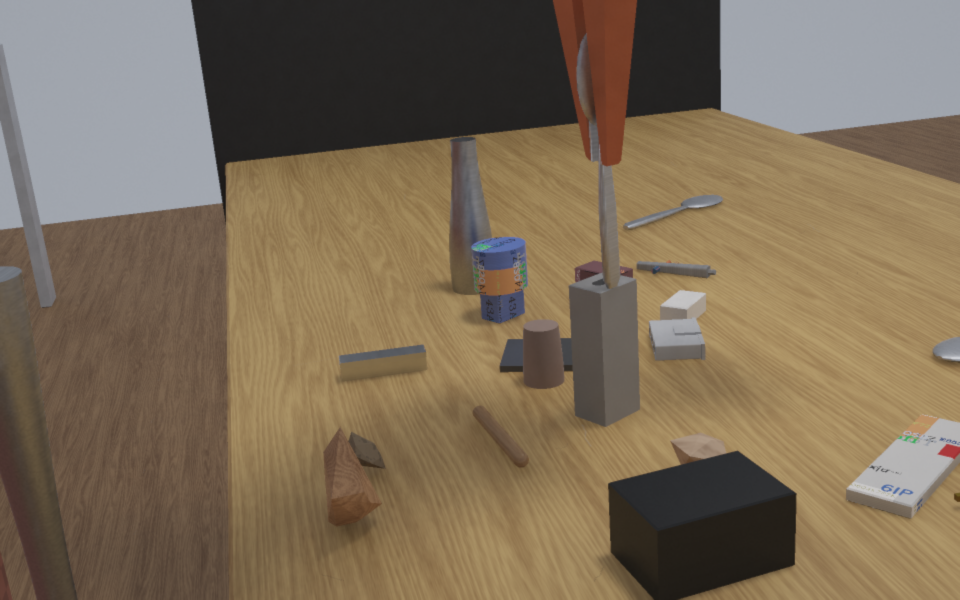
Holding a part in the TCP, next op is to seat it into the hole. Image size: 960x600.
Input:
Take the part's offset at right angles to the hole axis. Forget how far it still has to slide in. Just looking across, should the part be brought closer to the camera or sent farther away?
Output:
farther away
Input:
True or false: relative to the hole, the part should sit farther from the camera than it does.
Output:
True
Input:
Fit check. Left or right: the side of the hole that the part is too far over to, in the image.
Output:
Right
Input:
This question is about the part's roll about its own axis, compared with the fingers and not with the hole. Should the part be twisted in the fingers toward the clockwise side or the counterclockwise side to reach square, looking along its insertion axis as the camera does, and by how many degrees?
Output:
the clockwise side, 21 degrees
